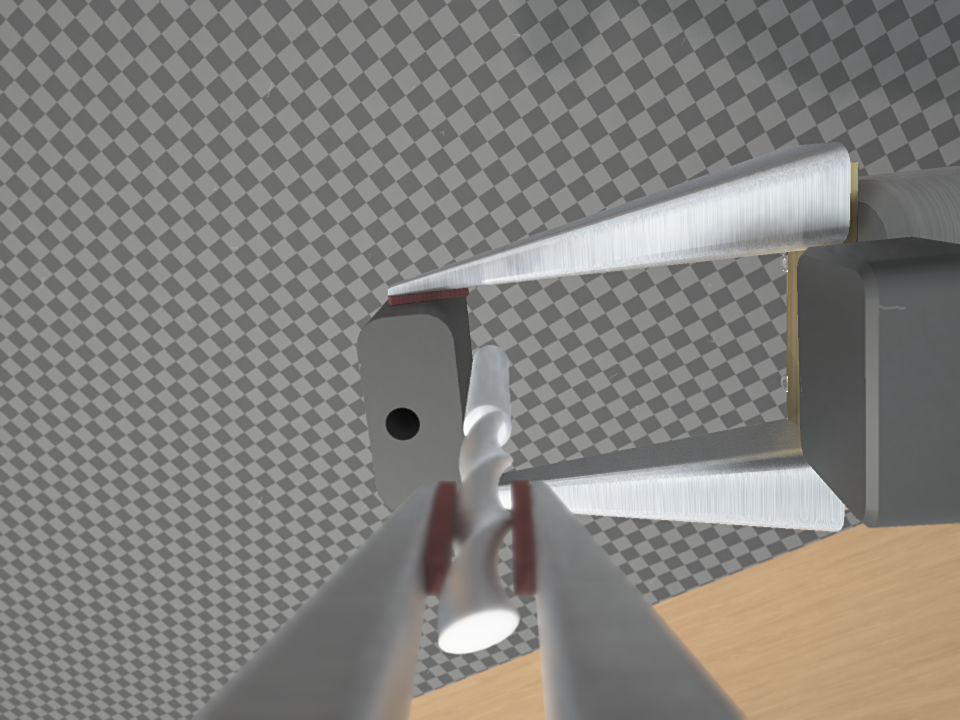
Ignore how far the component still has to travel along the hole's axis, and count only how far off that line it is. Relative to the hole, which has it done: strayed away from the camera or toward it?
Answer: toward
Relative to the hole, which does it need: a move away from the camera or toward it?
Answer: away
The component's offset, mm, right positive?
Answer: 15 mm
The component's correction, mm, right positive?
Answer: -15 mm
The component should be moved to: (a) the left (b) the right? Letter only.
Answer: a
